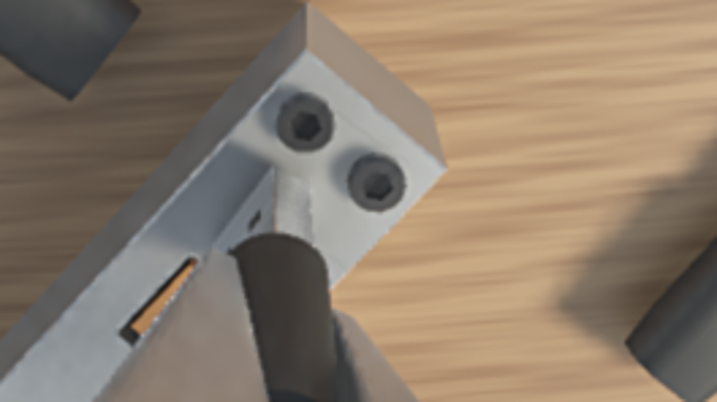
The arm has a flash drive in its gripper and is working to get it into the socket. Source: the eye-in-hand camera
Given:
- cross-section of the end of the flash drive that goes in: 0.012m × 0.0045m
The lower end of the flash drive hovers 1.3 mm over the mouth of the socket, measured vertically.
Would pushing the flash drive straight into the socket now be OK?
Not yet. Swing the flash drive's back end 5° left and 12° toward the camera, pivoting on its tip. Turn it 8° clockwise, as seen from its back end. Shift the flash drive 7.1 mm left and 12.6 mm away from the camera. Then push it straight in.
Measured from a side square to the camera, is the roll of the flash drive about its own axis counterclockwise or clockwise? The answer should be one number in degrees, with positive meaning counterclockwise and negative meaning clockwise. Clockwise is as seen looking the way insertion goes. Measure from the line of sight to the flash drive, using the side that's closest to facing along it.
-33
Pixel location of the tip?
[259, 217]
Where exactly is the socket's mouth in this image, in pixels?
[171, 309]
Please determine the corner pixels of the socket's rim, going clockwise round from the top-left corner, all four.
[190, 253], [228, 283], [151, 362], [115, 333]
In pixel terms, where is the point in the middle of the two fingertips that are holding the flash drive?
[258, 311]
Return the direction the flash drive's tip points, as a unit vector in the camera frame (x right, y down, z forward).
[0.01, -0.41, 0.91]
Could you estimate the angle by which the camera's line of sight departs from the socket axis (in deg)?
26°
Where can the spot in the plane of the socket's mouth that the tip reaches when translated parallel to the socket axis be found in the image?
[259, 212]
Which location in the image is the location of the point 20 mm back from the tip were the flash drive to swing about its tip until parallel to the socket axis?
[249, 302]
